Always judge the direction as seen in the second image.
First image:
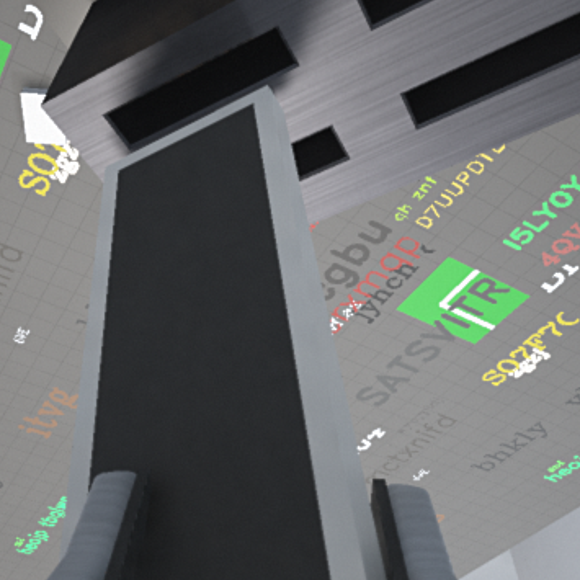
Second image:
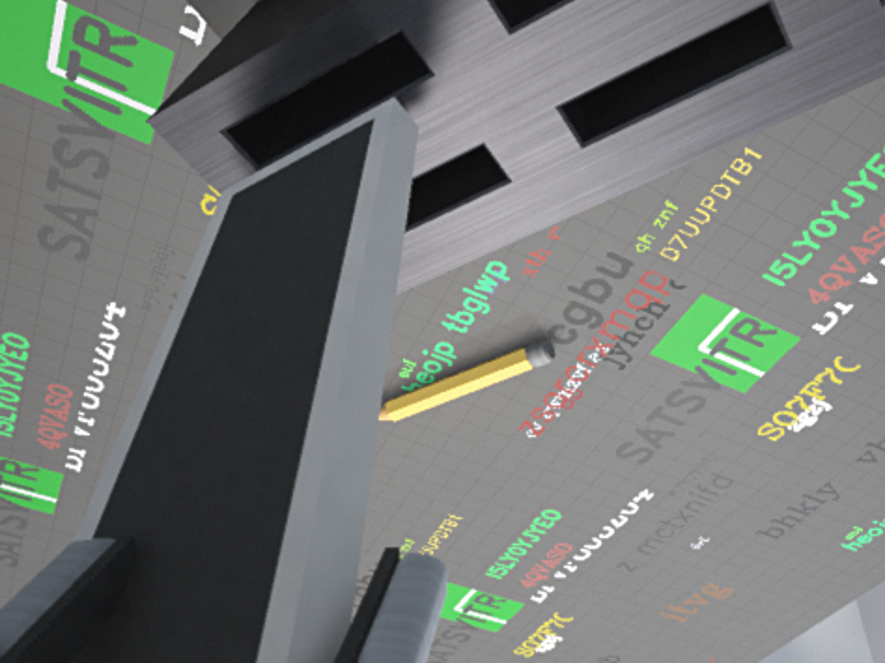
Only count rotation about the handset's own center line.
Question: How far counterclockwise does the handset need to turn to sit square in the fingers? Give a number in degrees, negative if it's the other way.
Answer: -28
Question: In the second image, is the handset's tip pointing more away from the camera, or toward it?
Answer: away
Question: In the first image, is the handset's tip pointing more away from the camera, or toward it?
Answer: away
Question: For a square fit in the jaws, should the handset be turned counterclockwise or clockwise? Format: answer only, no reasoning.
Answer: clockwise
